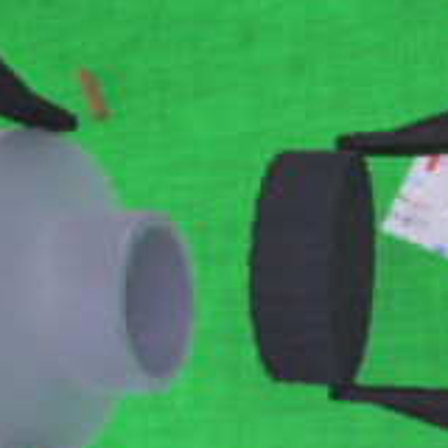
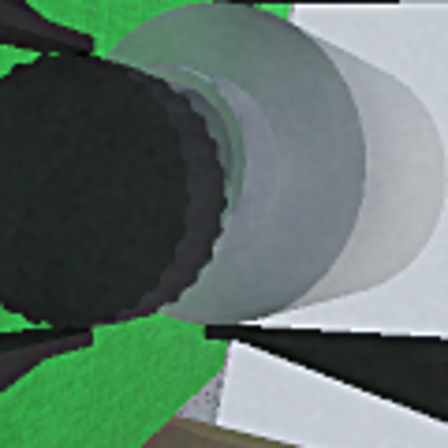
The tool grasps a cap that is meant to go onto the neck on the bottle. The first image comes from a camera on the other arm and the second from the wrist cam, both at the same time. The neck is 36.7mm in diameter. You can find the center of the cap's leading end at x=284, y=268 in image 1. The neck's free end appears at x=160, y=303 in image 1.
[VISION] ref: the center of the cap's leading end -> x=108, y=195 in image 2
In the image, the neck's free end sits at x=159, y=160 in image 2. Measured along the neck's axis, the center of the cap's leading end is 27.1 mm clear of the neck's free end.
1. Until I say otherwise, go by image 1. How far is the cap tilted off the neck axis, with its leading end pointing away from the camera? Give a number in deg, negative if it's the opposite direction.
-0.1
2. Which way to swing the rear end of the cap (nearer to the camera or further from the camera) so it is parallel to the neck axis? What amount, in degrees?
nearer, 0.1 degrees
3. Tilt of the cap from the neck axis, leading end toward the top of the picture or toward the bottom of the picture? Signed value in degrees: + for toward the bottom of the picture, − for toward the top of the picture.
-1.3
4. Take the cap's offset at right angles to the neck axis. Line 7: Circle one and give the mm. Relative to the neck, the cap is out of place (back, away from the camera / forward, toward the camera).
Forward, toward the camera, 5 mm
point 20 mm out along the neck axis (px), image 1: x=255, y=305
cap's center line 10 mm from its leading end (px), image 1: x=337, y=270
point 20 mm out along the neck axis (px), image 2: x=105, y=154
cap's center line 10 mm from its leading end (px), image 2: x=75, y=192
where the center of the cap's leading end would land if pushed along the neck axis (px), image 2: x=181, y=197
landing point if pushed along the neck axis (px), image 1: x=150, y=267
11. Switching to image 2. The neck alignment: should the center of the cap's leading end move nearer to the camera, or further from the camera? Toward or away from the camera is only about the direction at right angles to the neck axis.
further
